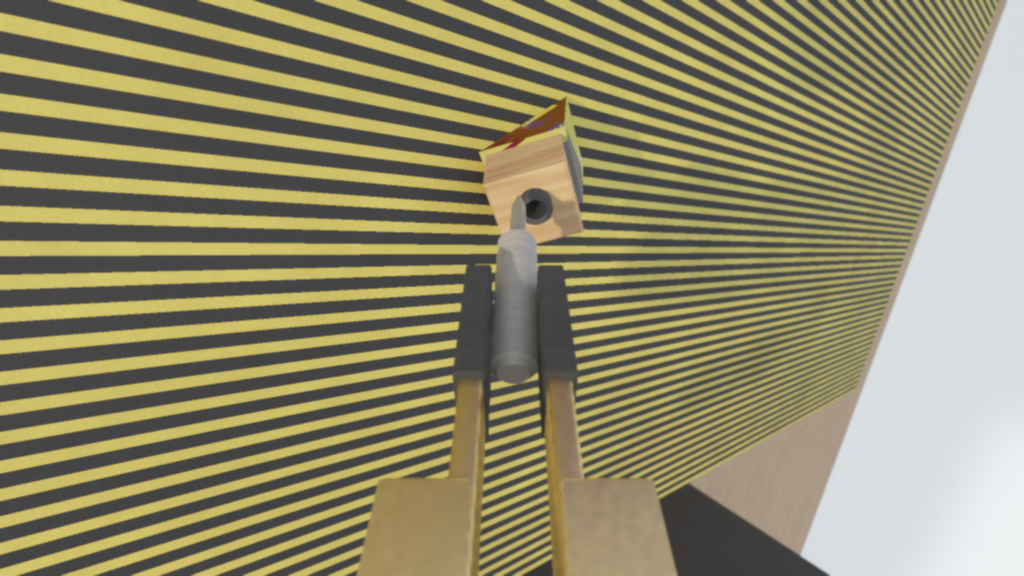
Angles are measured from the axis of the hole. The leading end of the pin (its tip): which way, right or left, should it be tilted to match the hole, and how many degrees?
Left, 2°
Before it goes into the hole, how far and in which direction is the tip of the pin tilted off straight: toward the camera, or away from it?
6° toward the camera
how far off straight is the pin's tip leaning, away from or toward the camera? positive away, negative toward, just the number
-6°
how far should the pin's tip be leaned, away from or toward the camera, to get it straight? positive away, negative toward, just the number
+6°
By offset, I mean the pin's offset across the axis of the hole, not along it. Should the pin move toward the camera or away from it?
away
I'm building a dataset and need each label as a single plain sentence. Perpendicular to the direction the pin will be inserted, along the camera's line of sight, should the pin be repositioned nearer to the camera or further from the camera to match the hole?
It should be repositioned further from the camera.
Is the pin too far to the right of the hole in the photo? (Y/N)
N
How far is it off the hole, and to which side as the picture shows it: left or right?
5 mm to the left
